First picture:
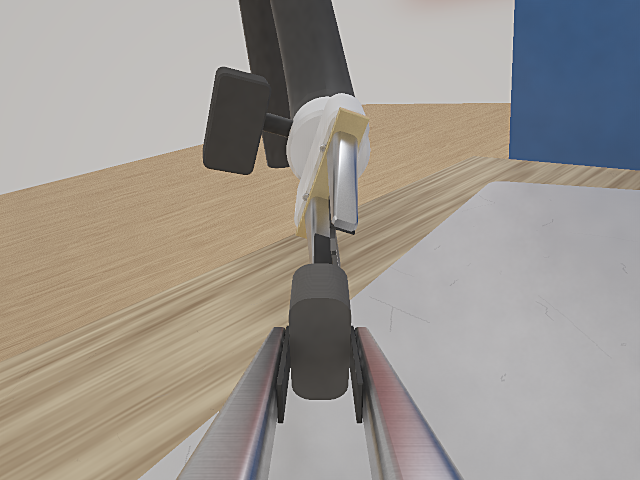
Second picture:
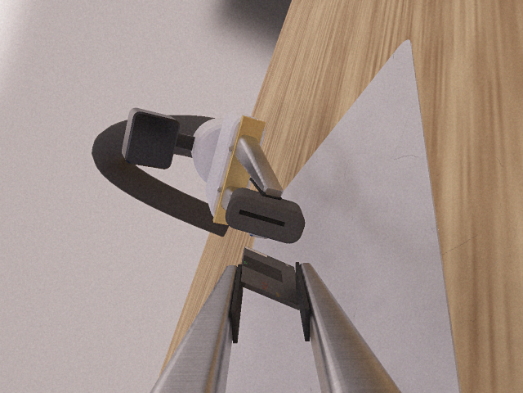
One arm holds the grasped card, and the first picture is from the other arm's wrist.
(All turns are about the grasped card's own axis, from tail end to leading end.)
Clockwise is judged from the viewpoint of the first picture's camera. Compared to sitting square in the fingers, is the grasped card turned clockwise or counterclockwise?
counterclockwise
